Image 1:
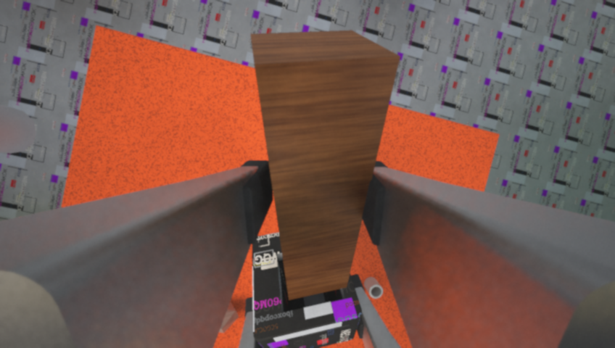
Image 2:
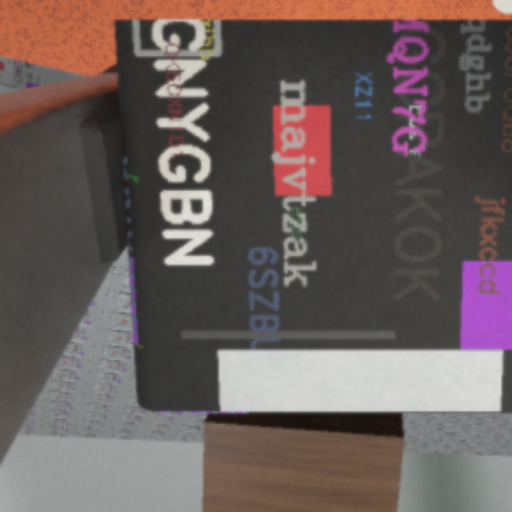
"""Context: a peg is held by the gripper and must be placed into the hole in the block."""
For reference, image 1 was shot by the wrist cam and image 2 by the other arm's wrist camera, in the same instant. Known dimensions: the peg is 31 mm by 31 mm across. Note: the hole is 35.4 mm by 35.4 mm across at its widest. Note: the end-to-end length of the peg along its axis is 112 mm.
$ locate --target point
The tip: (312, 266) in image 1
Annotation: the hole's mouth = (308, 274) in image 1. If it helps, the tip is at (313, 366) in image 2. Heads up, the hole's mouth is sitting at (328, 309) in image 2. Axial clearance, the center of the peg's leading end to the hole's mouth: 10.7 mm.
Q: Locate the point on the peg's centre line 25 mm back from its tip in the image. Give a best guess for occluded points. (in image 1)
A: (312, 241)
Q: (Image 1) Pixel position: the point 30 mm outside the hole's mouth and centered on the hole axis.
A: (304, 249)
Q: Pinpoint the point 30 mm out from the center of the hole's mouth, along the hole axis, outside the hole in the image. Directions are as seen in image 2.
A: (329, 460)
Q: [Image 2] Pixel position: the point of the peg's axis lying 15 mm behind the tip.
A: (309, 439)
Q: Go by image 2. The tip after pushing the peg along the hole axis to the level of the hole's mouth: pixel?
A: (312, 311)
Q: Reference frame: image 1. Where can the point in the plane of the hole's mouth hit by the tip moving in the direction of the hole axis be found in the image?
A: (312, 274)
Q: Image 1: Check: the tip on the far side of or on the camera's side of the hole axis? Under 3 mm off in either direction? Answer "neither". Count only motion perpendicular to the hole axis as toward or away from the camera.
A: neither
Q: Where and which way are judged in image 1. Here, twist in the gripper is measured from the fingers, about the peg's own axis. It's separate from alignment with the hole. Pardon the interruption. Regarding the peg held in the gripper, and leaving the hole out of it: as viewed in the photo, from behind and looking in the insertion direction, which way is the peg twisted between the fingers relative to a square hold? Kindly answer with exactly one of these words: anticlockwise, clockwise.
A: anticlockwise
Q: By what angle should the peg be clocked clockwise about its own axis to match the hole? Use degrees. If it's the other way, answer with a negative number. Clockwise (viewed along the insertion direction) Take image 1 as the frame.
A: 1
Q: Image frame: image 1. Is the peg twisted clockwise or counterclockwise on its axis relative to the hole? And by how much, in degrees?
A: 1 degree counterclockwise
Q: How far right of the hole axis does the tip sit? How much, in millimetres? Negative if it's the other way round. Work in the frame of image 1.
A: 2.8
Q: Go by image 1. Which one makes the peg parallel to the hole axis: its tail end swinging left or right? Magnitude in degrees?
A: 4 degrees left
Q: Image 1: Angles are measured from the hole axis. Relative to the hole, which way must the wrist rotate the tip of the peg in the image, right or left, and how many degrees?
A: Right, 4 degrees
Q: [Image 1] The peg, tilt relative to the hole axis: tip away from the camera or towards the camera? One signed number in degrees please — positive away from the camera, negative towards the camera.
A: -3
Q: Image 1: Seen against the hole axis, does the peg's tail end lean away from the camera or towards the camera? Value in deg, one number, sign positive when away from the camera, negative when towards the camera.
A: 3
